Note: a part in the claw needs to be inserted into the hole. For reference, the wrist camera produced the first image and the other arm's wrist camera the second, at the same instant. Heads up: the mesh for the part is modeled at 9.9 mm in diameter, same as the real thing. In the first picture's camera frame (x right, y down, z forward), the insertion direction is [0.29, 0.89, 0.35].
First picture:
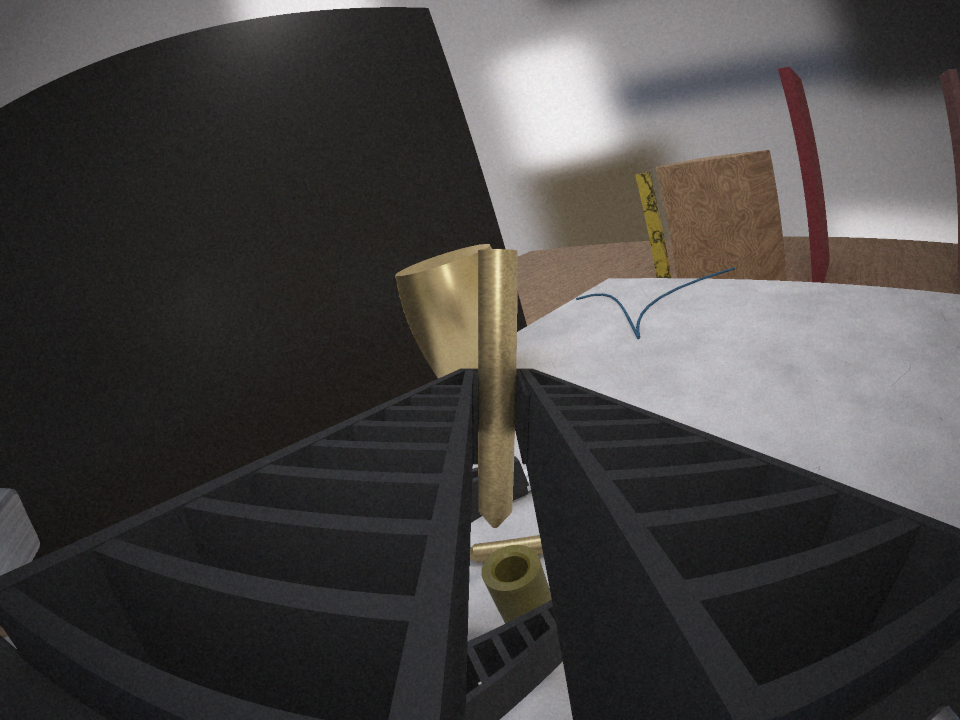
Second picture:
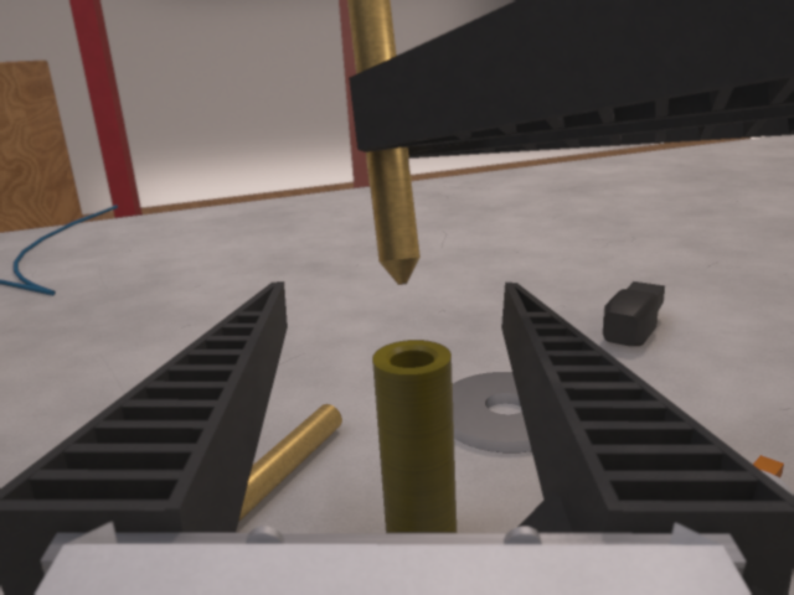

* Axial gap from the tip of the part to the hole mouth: 18.5 mm
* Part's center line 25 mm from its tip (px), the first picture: (496, 450)
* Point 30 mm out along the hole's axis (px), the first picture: (484, 501)
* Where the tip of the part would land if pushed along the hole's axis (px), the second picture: (406, 355)
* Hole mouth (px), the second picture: (411, 356)
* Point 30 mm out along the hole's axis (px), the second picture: (405, 238)
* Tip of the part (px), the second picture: (402, 284)
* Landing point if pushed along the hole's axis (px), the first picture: (510, 563)
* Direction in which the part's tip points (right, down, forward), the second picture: [0.12, 0.99, 0.03]
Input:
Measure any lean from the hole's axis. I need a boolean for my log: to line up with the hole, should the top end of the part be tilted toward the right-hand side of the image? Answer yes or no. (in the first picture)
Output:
no
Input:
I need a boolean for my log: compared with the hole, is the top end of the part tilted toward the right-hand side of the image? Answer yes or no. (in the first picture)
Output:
yes
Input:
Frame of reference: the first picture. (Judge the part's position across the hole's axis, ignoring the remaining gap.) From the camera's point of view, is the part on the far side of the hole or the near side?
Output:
The far side
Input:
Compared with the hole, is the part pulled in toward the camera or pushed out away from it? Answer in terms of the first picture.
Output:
Pushed out
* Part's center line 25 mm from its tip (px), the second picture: (390, 179)
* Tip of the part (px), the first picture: (495, 526)
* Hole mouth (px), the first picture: (510, 566)
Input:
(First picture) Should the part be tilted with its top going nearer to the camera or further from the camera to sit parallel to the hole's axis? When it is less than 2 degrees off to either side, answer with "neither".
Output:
Nearer
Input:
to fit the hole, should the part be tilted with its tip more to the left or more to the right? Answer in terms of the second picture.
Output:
left
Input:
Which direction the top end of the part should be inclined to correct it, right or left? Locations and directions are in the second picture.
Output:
It should be inclined to the right.
